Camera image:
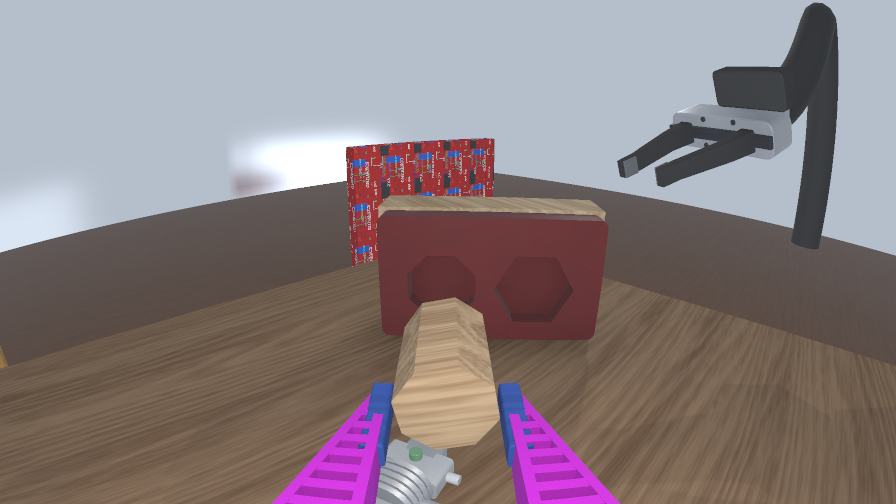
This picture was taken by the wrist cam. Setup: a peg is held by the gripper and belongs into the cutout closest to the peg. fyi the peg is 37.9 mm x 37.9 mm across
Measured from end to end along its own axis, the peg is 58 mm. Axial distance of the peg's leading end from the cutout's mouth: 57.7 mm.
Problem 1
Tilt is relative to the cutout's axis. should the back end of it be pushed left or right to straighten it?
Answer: left
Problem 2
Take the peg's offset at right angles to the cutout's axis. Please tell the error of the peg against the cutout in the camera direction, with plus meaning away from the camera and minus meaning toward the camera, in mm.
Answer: -1 mm
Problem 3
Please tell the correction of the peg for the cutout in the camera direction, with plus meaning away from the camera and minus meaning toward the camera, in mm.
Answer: +1 mm
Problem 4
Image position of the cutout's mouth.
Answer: [441, 288]
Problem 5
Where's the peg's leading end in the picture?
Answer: [446, 334]
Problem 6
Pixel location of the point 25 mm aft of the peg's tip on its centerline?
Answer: [446, 362]
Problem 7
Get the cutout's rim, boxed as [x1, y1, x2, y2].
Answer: [408, 257, 474, 317]
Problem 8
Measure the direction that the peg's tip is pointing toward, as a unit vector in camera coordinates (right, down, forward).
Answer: [0.00, -0.31, 0.95]
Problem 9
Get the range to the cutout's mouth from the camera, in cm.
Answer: 26.0 cm
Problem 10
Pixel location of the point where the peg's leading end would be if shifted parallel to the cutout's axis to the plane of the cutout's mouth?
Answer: [453, 288]
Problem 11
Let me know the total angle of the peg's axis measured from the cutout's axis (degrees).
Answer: 4
